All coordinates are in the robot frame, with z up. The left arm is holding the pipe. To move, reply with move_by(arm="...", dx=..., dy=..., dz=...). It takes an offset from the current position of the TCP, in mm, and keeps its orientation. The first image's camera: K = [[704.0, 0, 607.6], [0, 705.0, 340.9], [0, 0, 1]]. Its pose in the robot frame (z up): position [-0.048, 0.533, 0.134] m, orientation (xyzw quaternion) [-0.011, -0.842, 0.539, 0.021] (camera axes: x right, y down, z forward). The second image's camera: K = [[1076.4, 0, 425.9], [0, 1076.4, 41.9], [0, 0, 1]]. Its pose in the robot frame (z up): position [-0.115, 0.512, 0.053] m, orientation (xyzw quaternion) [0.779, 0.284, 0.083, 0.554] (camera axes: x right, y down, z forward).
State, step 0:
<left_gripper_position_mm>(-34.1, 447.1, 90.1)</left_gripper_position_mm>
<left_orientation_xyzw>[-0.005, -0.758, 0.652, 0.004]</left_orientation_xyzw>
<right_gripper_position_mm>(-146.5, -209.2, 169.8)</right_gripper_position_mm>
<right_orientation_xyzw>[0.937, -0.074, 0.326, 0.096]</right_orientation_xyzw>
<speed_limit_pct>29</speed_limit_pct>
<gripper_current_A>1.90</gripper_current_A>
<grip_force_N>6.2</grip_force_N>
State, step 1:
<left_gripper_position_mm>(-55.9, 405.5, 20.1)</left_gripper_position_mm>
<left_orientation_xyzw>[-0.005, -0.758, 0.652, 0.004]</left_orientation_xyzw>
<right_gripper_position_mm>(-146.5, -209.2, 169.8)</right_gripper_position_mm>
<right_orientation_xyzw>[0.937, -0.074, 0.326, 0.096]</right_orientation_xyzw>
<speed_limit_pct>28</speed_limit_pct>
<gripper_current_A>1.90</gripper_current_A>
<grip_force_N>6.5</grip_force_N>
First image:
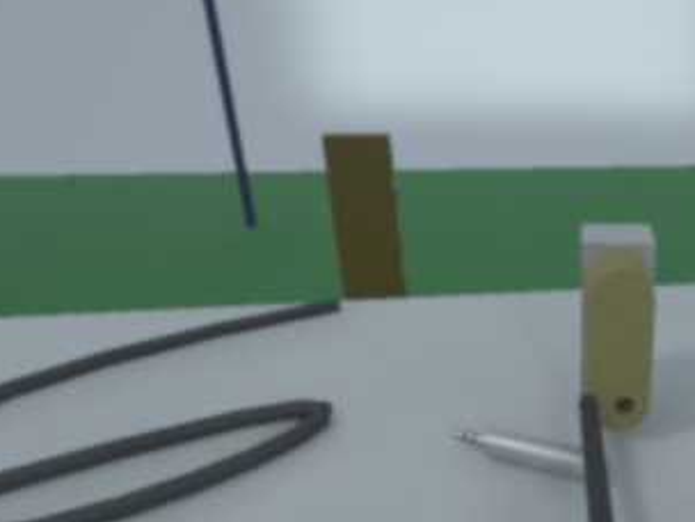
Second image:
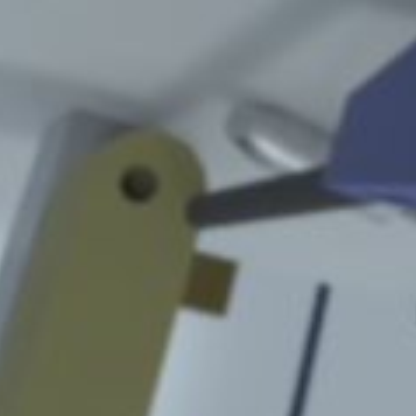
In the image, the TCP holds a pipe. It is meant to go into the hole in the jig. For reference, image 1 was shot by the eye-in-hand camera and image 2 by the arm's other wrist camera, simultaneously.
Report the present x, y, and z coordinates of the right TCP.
(-146.5, -209.2, 169.8)
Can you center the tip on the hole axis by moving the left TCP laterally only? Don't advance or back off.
move_by(arm="left", dx=-12.3, dy=0.0, dz=-1.5)
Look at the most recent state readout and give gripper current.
1.90 A
